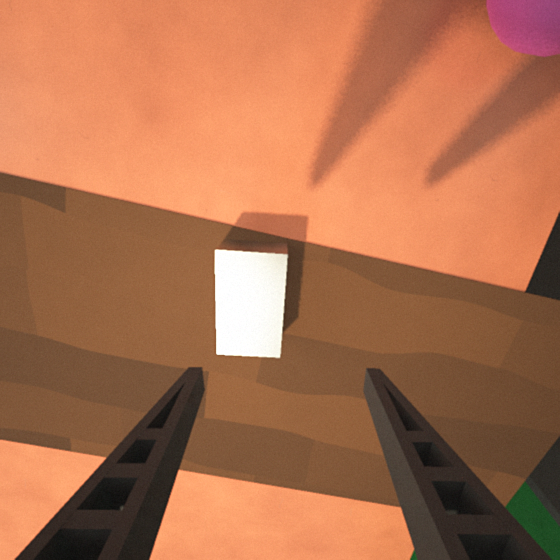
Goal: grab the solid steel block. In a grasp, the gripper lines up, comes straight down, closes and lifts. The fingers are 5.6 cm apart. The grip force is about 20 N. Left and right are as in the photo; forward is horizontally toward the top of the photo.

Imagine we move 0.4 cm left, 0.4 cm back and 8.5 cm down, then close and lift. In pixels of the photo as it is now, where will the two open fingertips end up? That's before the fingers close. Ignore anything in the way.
(232, 292) and (323, 292)

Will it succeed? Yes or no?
No
